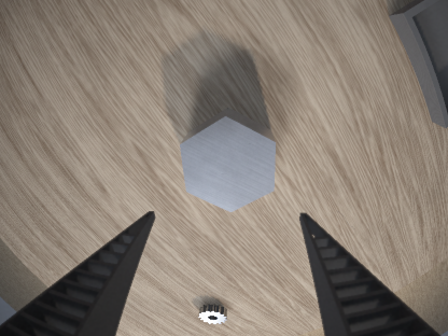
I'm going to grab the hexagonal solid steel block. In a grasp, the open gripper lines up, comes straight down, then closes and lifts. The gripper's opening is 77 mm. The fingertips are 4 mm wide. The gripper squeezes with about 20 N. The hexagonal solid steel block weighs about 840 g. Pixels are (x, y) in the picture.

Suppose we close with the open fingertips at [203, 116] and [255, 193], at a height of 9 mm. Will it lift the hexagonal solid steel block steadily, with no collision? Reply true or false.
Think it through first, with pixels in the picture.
Way in: clear.
The fingers overlap it by 19 mm from their tips.
Width at the pads: 66 mm
Once gripped, the pads press on it head-on.
Weight: about 840 g
Center of mass: [229, 160], 1 mm horizontally from the middle of where it's gripped
The pads can hold that.
Answer: true
